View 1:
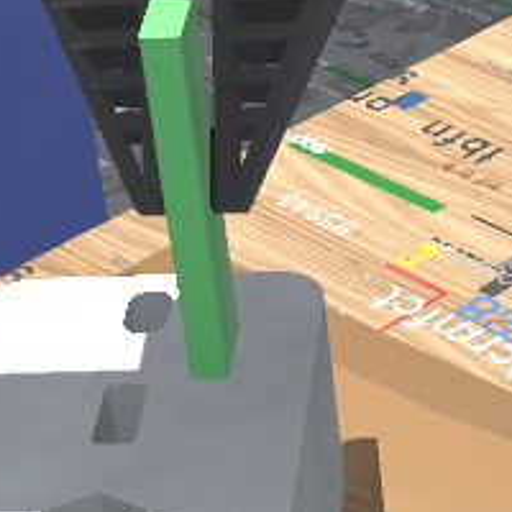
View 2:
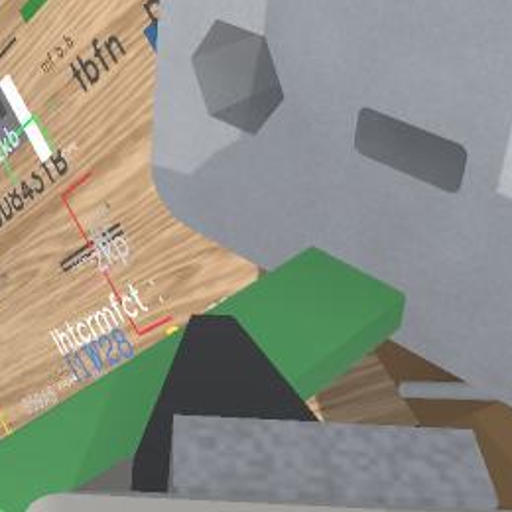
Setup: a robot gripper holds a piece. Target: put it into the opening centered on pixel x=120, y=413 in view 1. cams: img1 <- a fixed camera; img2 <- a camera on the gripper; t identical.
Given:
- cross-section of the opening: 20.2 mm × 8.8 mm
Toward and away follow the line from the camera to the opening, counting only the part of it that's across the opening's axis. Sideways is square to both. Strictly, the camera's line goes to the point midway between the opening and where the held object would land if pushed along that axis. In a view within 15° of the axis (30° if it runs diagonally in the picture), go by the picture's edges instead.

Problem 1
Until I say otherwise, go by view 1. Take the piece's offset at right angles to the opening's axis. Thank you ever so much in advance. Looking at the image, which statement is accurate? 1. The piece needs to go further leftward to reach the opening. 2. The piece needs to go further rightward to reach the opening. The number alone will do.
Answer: 1

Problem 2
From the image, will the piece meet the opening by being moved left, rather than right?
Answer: Yes
